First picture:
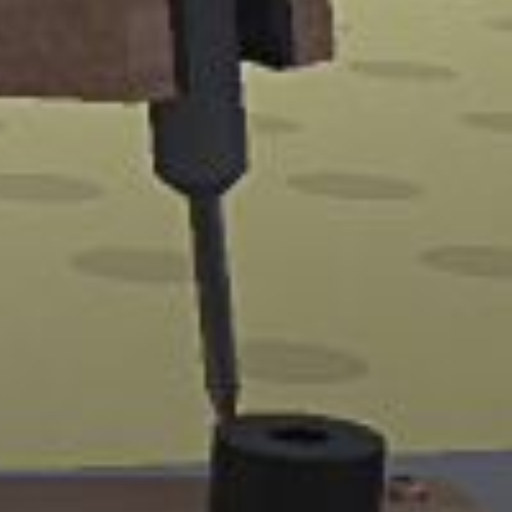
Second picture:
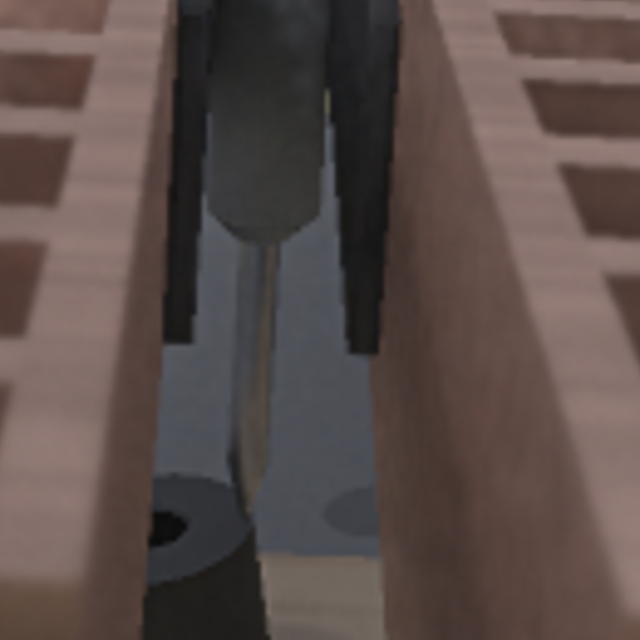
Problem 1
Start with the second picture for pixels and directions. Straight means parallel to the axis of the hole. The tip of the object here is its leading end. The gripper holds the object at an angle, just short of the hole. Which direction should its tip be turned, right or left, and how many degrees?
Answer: Right, 10 degrees

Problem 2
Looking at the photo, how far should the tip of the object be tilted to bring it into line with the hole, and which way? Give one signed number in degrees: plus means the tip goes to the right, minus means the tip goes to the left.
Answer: 10°

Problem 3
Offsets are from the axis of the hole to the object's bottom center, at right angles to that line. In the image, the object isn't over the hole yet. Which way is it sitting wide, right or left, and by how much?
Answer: Right, 5.5 mm

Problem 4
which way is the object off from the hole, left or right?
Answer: right

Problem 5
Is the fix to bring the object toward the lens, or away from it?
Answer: Away from the lens, 0.9 mm.

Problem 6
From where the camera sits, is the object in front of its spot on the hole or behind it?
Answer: in front

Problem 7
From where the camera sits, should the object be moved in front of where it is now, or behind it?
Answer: behind
